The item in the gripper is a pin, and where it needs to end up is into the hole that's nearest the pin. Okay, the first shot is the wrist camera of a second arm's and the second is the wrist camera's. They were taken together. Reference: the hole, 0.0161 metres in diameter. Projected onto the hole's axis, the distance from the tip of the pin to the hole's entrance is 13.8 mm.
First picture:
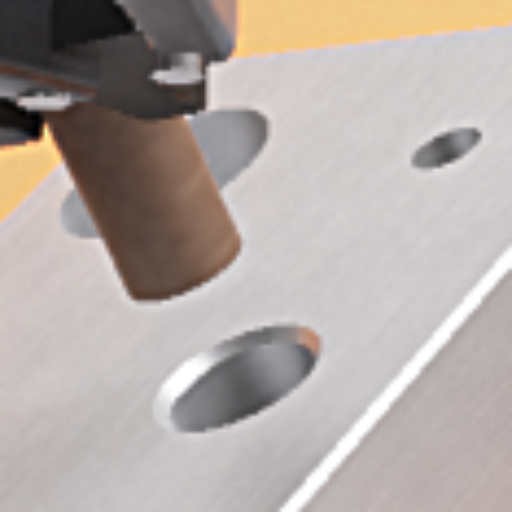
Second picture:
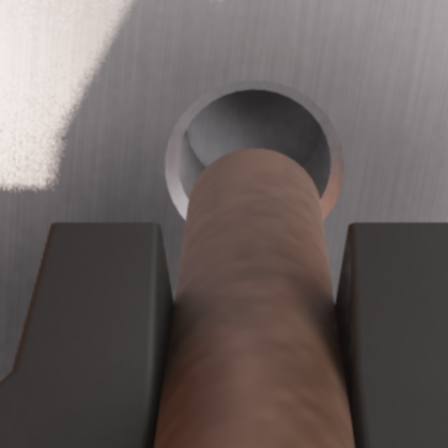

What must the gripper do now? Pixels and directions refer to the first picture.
It's lined up and straight, so guide it straight in.
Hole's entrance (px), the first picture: (236, 378)
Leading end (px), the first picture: (184, 265)
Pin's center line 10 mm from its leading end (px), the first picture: (144, 182)
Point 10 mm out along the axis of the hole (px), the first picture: (198, 297)
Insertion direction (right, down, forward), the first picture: [0.46, 0.76, 0.45]
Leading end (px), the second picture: (254, 212)
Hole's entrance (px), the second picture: (254, 168)
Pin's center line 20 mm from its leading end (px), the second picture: (254, 298)
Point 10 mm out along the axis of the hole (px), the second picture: (254, 200)
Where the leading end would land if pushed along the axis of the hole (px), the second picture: (254, 167)
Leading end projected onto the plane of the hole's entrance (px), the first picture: (237, 377)
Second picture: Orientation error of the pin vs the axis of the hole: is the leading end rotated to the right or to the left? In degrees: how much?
0 degrees
